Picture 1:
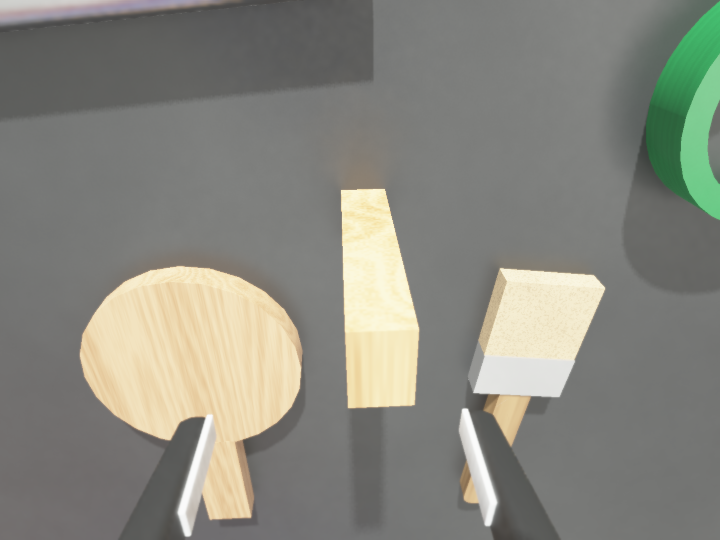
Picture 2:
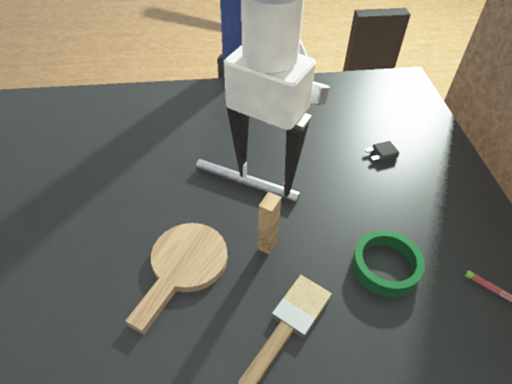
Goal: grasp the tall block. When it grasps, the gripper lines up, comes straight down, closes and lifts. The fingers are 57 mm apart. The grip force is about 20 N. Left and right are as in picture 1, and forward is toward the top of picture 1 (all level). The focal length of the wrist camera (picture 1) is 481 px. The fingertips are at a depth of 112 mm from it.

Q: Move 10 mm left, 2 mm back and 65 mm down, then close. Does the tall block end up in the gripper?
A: No
